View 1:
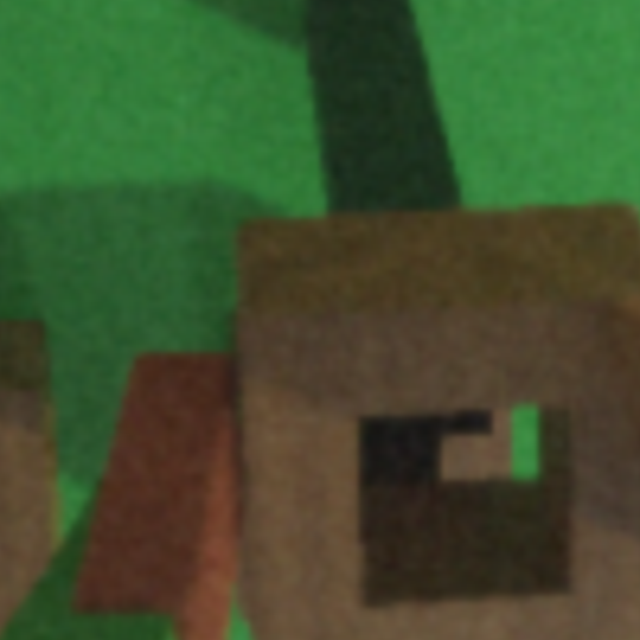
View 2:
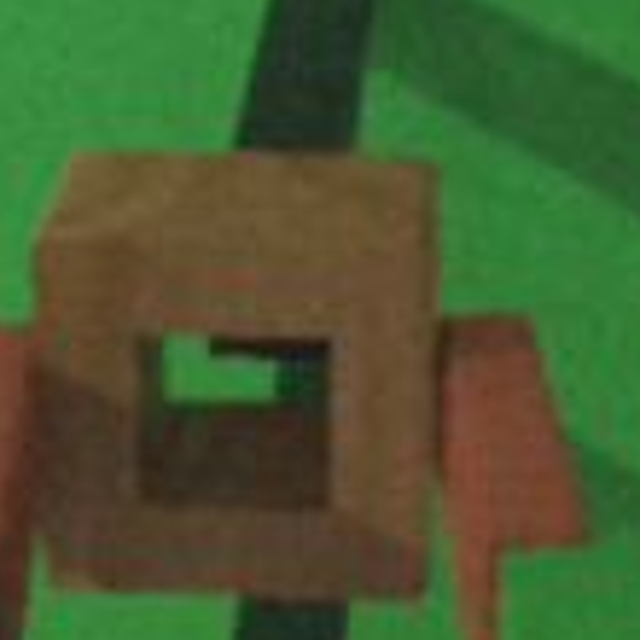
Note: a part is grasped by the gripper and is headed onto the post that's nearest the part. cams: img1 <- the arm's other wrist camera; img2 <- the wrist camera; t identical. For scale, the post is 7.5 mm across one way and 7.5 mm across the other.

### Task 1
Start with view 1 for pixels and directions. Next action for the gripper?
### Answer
It's lined up and straight, so slide it straight on.

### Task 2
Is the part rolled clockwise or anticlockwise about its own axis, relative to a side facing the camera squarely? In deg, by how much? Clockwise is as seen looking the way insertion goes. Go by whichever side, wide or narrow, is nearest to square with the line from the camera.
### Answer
10° clockwise

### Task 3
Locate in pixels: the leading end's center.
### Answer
(441, 393)

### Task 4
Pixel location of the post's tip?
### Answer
(424, 376)

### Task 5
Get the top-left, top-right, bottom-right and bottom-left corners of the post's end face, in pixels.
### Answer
(354, 317), (492, 310), (493, 434), (357, 442)

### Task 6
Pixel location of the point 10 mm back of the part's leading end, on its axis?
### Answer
(459, 478)

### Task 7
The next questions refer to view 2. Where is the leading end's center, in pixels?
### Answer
(254, 319)

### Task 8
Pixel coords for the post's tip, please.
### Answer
(269, 303)

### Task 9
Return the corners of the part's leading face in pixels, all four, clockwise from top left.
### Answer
(67, 145), (440, 154), (433, 485), (79, 475)

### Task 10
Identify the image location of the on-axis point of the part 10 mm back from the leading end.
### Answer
(239, 397)

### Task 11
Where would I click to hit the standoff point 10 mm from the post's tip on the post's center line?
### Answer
(256, 377)

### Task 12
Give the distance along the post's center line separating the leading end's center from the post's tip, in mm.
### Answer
2.3

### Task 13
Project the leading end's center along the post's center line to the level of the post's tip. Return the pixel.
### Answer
(257, 303)

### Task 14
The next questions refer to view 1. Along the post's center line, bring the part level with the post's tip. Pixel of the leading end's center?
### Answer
(437, 375)

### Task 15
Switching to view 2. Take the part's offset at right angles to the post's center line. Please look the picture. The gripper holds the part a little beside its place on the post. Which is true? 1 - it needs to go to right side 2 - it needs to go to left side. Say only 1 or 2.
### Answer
1

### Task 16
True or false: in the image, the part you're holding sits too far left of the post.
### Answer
True
